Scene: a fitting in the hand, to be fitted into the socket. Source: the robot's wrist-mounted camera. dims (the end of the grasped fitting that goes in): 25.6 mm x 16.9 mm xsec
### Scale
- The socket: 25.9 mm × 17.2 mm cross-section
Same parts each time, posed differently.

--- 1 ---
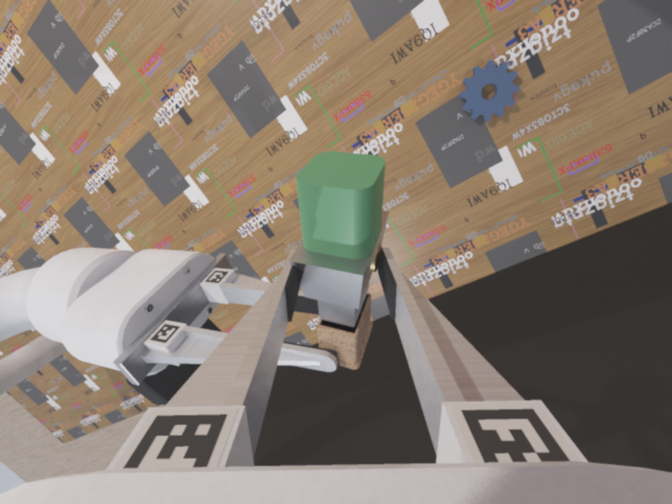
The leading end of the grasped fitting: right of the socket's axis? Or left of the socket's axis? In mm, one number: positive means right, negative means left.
0
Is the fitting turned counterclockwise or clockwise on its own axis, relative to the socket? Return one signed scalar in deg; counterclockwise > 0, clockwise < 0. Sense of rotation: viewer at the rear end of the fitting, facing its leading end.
0
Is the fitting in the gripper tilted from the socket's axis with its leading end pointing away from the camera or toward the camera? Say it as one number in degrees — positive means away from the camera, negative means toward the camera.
0
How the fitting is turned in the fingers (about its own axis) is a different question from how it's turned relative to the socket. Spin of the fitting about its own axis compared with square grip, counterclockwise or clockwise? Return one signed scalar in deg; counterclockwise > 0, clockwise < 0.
-19
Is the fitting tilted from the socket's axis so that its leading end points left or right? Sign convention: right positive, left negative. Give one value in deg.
0
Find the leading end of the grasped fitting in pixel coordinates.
[345, 305]
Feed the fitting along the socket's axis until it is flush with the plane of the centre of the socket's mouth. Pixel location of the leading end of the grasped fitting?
[345, 308]
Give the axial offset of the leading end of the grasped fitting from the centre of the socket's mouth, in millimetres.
2 mm

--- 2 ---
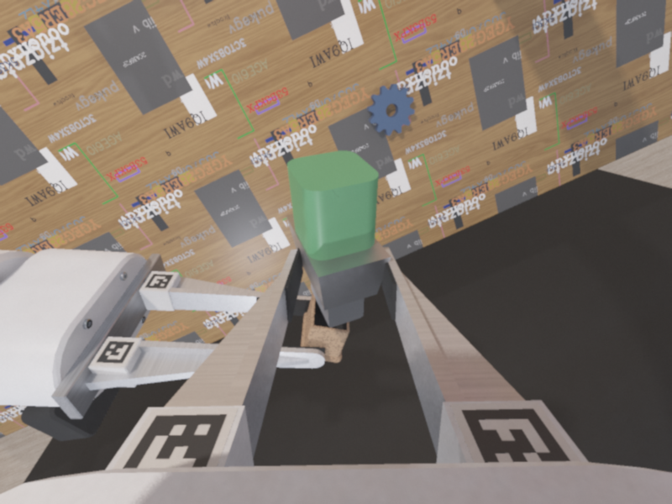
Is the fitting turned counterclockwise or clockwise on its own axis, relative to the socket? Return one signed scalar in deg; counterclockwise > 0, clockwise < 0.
21
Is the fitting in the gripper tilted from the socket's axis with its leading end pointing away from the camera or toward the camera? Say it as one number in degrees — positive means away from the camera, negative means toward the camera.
4
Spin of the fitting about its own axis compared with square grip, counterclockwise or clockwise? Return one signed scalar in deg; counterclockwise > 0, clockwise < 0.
21
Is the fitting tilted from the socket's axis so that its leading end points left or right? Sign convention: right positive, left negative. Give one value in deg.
14
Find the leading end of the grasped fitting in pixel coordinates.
[336, 305]
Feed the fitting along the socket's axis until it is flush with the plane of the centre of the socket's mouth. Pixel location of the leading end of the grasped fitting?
[330, 322]
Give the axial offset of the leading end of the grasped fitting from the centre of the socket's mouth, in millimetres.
13 mm
